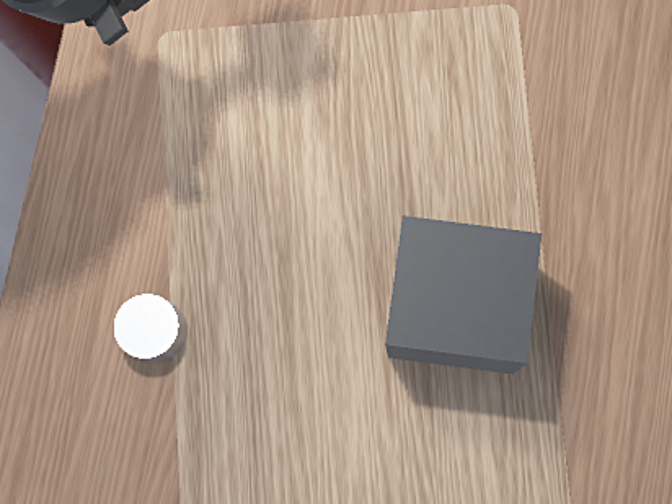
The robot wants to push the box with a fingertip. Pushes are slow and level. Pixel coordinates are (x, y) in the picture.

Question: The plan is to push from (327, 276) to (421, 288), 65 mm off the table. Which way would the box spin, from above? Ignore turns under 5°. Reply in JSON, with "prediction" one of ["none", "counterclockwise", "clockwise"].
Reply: {"prediction": "none"}
